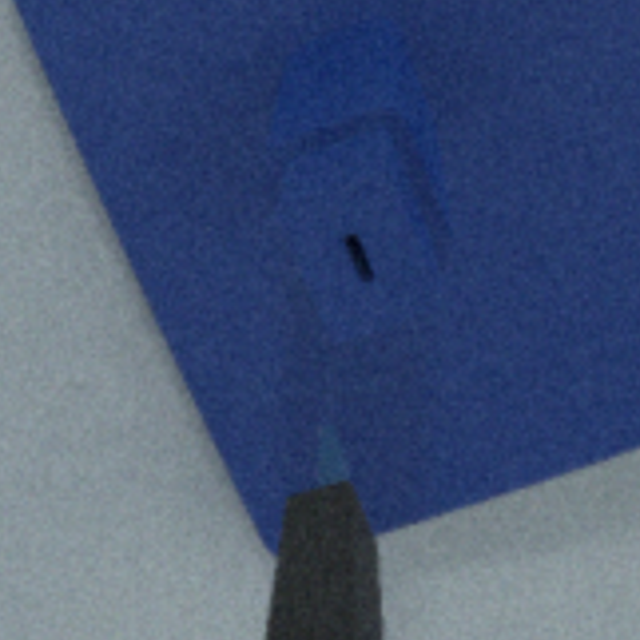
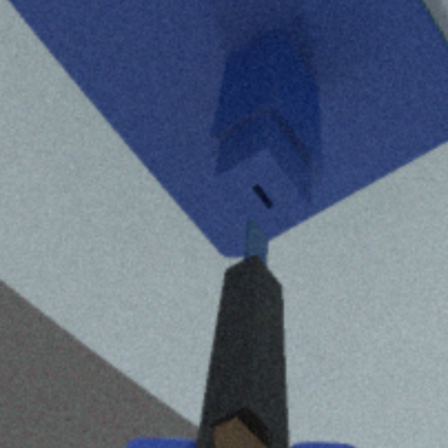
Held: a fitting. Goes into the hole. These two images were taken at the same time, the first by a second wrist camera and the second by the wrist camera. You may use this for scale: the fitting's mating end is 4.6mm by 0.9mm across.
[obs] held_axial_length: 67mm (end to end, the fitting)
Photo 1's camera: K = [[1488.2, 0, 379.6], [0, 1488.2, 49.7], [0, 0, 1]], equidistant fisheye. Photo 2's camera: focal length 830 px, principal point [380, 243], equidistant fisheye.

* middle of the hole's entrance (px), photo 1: [359, 258]
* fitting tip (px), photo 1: [335, 447]
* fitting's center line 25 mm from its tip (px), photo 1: [328, 630]
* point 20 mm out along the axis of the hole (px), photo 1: [358, 353]
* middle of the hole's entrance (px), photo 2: [263, 196]
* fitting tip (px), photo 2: [257, 230]
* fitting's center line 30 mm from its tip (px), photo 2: [248, 375]
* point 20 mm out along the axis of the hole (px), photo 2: [258, 265]
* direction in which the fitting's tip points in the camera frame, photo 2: [-0.08, -0.56, 0.82]
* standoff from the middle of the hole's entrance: 22.1 mm
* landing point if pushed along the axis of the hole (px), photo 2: [263, 156]
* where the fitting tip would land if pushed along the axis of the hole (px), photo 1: [339, 331]
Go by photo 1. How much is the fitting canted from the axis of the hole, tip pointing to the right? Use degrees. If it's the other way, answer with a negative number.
0
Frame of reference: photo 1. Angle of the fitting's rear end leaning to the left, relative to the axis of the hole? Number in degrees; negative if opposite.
0
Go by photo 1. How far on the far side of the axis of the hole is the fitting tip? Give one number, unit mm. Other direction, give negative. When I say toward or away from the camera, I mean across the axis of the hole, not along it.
7.5
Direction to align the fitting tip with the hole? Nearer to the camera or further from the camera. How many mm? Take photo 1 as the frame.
nearer, 7.5 mm
